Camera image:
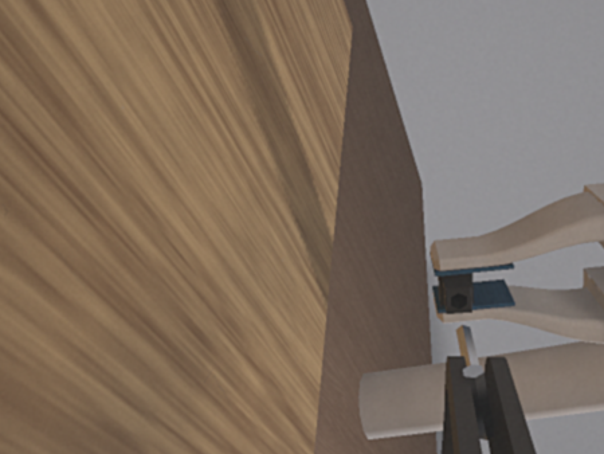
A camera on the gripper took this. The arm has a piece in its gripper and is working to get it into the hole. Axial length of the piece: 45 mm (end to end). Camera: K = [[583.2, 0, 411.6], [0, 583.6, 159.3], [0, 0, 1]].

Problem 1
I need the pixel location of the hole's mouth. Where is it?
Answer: (458, 301)

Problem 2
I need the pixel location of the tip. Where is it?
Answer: (463, 331)

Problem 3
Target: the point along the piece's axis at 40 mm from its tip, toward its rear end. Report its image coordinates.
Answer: (482, 417)

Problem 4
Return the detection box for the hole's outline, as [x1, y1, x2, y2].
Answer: [450, 293, 467, 309]

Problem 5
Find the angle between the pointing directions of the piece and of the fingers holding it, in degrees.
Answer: 2 deg

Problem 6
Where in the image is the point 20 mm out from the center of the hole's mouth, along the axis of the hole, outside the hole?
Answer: (465, 334)

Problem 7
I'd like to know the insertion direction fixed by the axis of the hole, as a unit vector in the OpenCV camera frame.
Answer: [-0.02, -0.27, 0.96]

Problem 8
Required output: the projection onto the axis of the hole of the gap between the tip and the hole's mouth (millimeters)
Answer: 13.3 mm

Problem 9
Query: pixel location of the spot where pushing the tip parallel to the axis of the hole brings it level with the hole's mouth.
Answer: (459, 309)

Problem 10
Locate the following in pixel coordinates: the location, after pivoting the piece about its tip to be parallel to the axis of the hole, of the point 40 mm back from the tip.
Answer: (480, 421)

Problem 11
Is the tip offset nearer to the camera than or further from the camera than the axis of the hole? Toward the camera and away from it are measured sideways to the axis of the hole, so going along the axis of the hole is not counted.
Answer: further

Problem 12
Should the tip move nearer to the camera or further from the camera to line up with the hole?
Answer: nearer

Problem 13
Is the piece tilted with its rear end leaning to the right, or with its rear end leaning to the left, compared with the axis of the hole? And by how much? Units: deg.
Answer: right, 1 deg

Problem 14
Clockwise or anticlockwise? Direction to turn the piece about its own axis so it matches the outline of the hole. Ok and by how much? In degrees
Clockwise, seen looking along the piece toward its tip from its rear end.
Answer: clockwise, 7 deg
